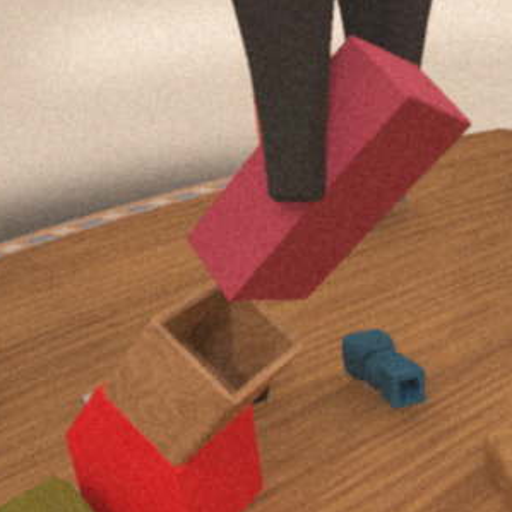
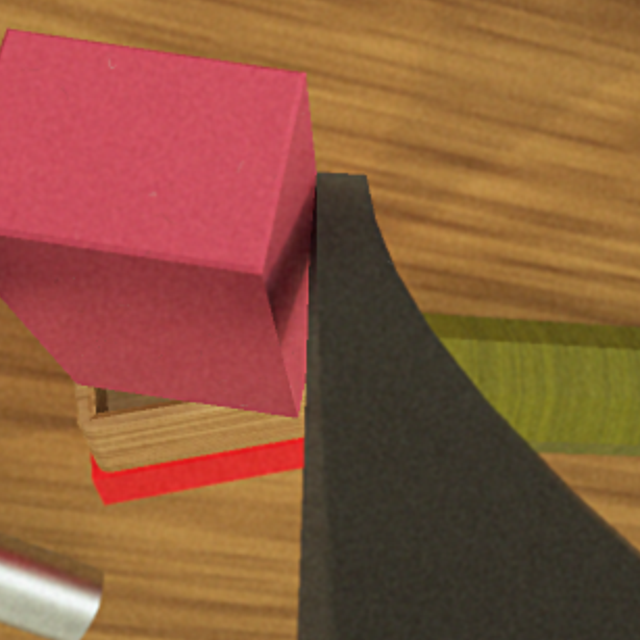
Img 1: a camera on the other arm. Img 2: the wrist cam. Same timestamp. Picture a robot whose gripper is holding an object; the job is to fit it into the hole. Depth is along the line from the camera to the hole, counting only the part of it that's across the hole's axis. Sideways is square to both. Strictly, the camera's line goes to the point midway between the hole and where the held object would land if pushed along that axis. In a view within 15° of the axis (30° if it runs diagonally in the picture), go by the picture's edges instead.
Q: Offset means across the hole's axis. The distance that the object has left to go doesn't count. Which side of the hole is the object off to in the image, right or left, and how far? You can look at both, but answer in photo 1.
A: Left, 6.8 mm
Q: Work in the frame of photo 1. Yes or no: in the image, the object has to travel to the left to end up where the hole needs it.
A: No
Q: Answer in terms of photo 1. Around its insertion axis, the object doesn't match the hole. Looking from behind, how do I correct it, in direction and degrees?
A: Counter-clockwise by 20°
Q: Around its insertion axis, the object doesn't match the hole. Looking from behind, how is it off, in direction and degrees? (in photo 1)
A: Clockwise by 20°
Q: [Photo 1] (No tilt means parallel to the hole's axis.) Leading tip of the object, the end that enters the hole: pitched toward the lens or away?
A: Toward the lens
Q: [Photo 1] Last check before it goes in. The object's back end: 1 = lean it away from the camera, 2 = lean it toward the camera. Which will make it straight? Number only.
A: 2
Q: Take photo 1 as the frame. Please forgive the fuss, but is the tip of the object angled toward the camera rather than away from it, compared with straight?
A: Yes
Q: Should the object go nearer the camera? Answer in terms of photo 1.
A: Yes
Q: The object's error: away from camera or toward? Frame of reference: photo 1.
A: Away from the camera.
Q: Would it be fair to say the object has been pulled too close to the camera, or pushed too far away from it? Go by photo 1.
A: pushed
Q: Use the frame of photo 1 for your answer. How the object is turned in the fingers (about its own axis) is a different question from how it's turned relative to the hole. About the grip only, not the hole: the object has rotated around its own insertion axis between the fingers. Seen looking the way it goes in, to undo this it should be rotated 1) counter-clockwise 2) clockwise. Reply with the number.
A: 1
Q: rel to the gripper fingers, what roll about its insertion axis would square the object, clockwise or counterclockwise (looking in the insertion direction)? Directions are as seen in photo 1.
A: counterclockwise
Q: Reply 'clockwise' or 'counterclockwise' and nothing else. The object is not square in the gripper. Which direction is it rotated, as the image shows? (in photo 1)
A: clockwise
